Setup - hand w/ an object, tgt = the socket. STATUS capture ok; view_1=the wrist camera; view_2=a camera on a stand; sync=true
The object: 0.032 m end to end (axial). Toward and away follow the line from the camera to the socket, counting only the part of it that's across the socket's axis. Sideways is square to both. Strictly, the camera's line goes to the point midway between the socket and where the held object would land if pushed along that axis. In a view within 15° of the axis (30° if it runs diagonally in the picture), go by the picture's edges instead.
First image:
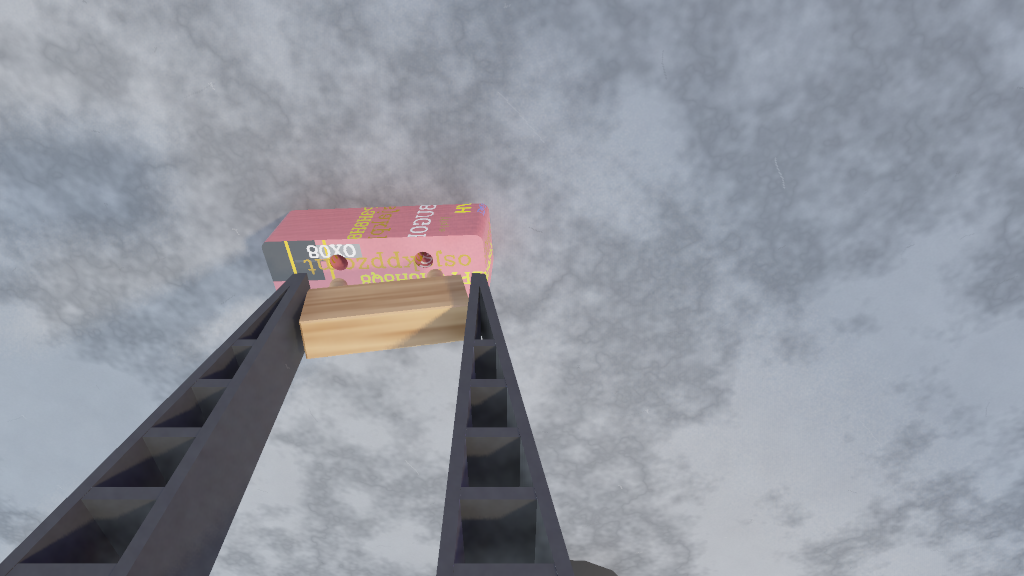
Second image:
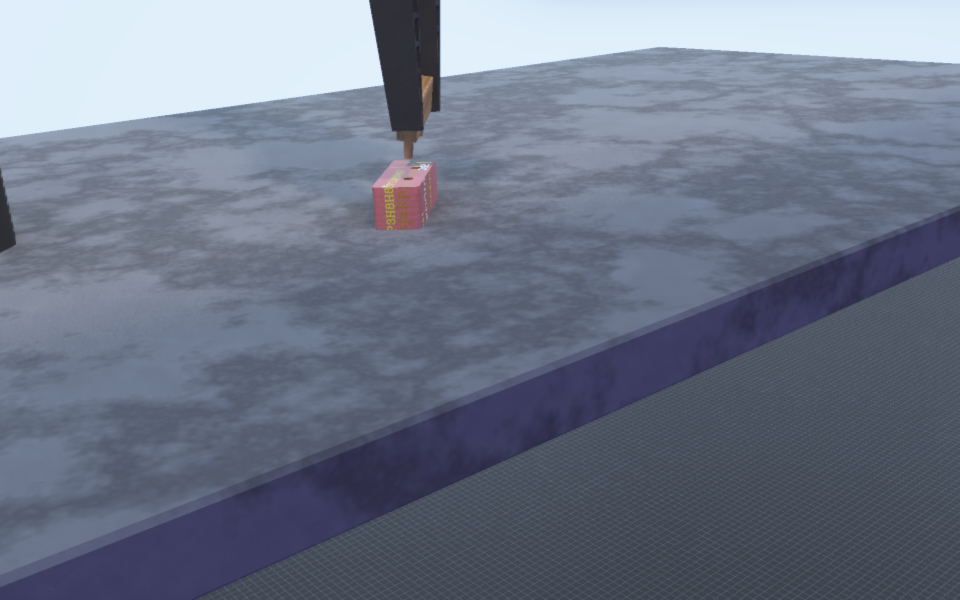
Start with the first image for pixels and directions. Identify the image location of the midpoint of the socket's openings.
(380, 261)

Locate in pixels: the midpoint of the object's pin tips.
(387, 280)

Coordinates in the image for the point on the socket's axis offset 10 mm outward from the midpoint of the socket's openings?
(373, 277)

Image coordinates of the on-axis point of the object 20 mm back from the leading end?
(388, 309)

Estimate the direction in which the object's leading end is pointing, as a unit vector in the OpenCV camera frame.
[-0.21, -0.40, 0.89]

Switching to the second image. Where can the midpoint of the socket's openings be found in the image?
(412, 173)

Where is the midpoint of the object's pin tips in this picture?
(413, 146)

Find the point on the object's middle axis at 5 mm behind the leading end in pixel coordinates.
(413, 137)

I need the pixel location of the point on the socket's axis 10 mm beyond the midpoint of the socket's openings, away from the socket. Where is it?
(411, 155)

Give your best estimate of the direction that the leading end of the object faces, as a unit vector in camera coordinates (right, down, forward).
[-0.08, 0.82, 0.57]

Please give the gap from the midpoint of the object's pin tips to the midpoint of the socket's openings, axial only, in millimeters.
16

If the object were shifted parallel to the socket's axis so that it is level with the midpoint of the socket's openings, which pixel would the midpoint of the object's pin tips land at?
(415, 175)

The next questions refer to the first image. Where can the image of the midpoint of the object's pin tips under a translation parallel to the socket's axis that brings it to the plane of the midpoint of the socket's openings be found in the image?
(399, 253)

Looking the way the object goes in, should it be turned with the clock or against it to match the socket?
Against it

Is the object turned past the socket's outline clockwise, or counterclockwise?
clockwise

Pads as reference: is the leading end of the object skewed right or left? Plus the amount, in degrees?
12° left

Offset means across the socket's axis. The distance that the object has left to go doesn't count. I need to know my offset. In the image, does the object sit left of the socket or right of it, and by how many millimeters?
Right of it, 4 mm

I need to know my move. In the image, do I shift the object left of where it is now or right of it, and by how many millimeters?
Left of it, 4 mm

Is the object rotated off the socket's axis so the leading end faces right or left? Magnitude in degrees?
9° left

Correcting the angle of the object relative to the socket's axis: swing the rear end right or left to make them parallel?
Left

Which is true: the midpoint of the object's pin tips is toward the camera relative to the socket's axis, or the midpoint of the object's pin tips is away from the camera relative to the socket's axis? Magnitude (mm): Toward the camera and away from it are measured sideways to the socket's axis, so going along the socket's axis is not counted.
6 mm toward

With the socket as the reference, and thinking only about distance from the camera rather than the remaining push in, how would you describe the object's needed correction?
Further from the camera

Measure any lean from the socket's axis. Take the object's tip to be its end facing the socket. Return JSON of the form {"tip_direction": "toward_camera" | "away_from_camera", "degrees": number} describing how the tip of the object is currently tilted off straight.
{"tip_direction": "away_from_camera", "degrees": 15}

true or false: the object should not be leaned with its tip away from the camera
true
